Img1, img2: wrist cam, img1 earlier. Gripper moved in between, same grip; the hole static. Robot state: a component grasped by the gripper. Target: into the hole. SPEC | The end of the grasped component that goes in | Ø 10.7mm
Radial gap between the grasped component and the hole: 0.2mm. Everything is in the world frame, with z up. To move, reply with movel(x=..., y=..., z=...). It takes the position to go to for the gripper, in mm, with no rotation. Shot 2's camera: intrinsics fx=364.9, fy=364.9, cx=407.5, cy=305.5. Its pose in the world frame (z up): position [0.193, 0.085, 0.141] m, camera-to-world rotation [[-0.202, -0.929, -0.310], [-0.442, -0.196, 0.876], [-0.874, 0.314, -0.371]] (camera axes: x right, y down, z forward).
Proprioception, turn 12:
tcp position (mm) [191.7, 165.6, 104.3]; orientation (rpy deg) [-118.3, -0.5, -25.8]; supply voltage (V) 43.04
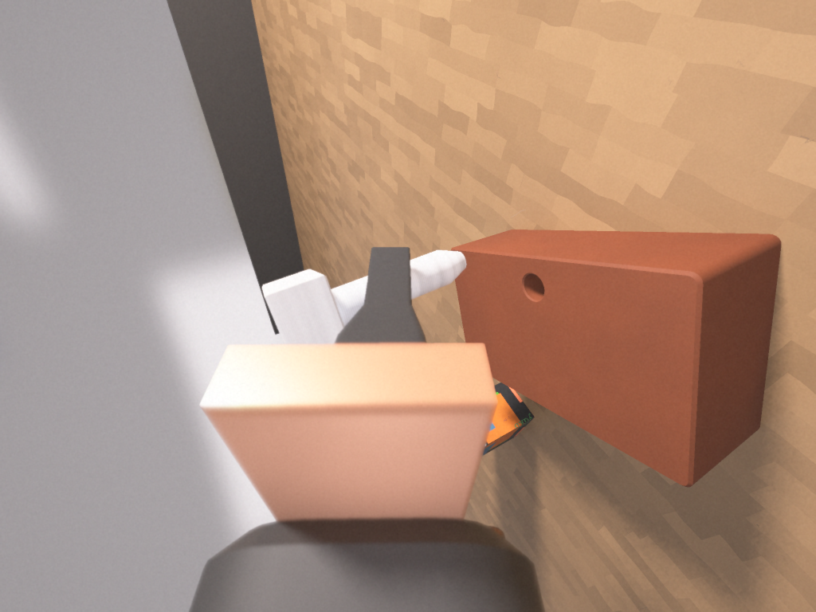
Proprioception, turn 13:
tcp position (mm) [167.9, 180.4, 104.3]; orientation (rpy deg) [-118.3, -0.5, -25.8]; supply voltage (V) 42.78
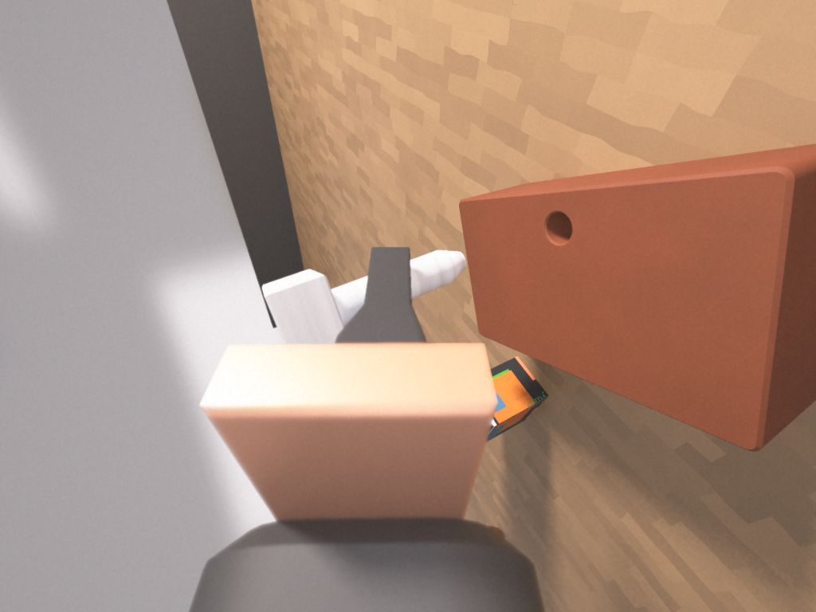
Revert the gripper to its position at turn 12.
movel(x=191.7, y=165.6, z=104.3)
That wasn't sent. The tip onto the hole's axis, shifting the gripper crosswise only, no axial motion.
movel(x=168.0, y=180.5, z=104.3)
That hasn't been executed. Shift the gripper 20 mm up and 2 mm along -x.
movel(x=165.9, y=180.4, z=124.3)
